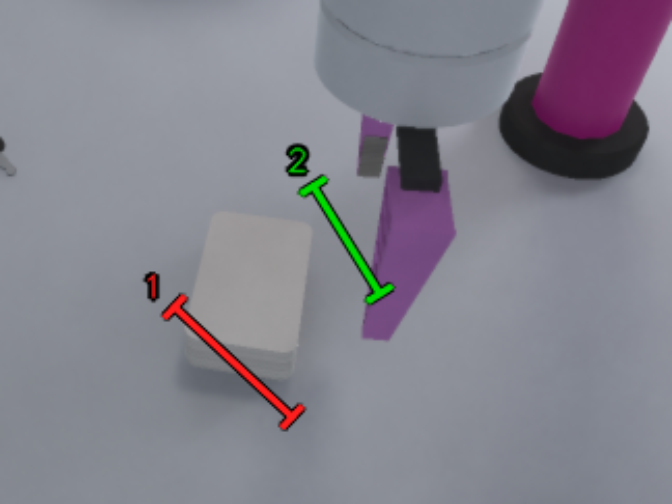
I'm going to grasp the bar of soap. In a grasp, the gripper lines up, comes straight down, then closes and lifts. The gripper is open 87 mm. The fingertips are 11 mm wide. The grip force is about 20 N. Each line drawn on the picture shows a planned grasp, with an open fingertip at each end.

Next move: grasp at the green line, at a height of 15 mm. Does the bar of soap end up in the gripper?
No
